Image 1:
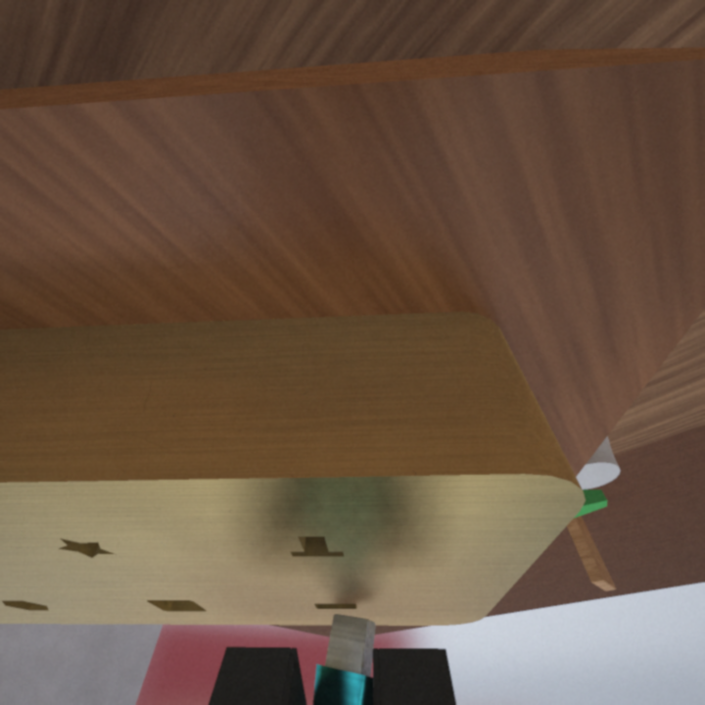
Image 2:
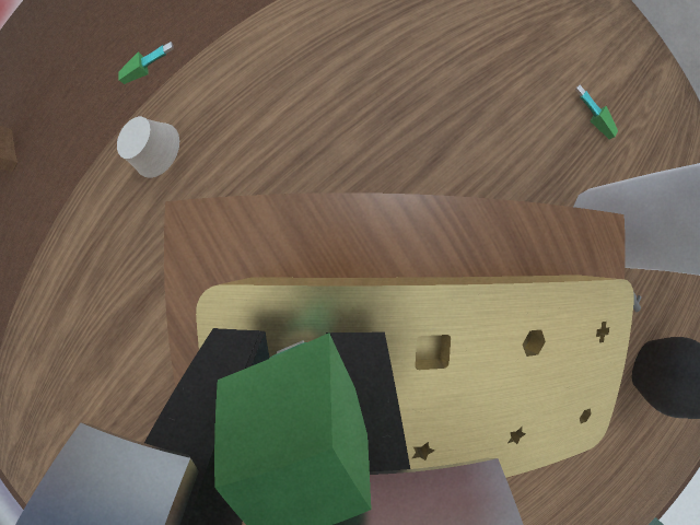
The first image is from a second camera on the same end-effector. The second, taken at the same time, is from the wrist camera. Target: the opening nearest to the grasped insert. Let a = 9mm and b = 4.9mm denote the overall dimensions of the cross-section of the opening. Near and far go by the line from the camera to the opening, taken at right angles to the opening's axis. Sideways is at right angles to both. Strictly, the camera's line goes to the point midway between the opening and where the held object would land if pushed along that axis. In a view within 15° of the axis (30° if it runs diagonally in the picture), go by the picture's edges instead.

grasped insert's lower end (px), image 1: x=354, y=618
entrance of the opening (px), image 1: x=336, y=606
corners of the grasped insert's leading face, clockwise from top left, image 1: x=333, y=613, x=367, y=618, x=375, y=622, x=342, y=617
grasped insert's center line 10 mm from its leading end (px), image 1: x=345, y=682
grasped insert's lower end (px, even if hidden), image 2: x=293, y=352
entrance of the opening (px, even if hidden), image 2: x=308, y=354
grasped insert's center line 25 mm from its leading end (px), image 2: x=292, y=384
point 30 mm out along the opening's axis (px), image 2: x=289, y=405
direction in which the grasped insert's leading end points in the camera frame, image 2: [-0.16, 0.04, 0.99]
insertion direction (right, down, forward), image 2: [0.00, -0.03, 1.00]
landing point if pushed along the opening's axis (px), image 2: x=294, y=350
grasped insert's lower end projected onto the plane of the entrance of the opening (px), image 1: x=354, y=607

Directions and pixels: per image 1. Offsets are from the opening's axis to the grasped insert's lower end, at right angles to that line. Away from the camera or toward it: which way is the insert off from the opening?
away

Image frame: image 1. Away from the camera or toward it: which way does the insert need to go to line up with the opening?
toward

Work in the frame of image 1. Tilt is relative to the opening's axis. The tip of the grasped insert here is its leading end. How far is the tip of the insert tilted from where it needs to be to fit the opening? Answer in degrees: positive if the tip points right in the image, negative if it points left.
+9°

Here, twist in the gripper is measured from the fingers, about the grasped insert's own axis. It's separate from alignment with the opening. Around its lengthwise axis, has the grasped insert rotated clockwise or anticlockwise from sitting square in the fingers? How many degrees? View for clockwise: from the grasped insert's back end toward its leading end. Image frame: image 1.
24 degrees anticlockwise

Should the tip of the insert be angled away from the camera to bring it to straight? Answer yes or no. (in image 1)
yes

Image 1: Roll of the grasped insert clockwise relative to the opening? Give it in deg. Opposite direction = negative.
-23

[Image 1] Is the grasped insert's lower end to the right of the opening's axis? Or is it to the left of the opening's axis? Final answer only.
right
